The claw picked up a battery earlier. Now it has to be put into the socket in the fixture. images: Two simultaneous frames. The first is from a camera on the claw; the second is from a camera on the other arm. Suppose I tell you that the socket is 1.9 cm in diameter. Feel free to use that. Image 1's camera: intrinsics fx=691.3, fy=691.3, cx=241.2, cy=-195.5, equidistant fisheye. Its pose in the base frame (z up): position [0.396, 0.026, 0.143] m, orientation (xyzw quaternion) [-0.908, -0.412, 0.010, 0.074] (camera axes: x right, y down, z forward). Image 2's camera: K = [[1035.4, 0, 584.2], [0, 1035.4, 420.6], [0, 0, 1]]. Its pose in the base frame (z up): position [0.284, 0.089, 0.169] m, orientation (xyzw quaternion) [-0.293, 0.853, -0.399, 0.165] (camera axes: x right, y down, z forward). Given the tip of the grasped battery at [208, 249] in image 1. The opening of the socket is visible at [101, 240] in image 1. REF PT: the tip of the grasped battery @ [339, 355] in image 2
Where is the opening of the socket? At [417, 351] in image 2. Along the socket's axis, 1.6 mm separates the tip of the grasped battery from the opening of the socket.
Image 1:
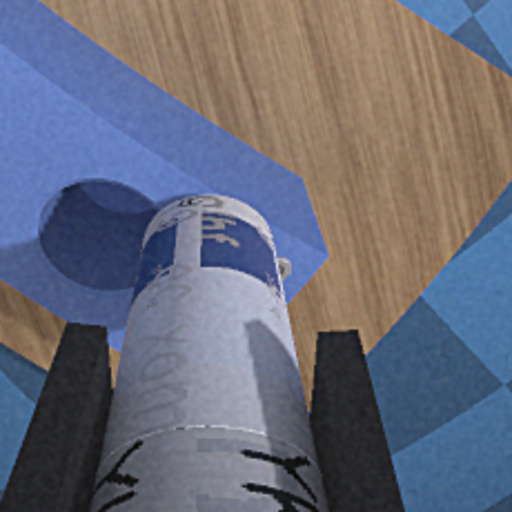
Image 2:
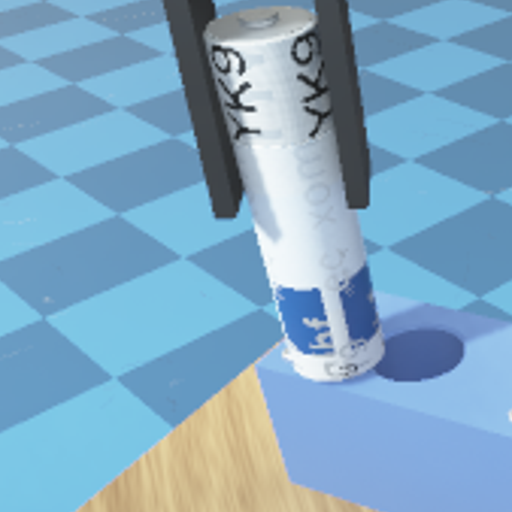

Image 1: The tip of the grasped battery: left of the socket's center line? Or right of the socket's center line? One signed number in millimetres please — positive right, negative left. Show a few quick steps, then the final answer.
Tip at [208, 249], socket at [101, 240]
Gap along the axis ≈ 1.6 mm
Pushed straight in, it lands at [208, 244]
Its miss has a component of 107.0 px right
Scale that way ≈ 7.06 px/mm
Offset = 107.0 / 7.06 = 15.2 mm
=> 15.2
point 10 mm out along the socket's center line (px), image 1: [90, 273]
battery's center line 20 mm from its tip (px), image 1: [208, 326]
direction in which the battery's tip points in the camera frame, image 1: [-0.04, 0.14, 0.99]
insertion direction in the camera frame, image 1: [-0.04, 0.14, 0.99]
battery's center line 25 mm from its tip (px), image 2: [312, 244]
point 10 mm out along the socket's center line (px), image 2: [410, 309]
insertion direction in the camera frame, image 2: [0.05, 0.78, 0.63]
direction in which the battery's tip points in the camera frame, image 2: [0.05, 0.78, 0.63]
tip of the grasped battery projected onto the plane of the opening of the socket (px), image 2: [340, 361]
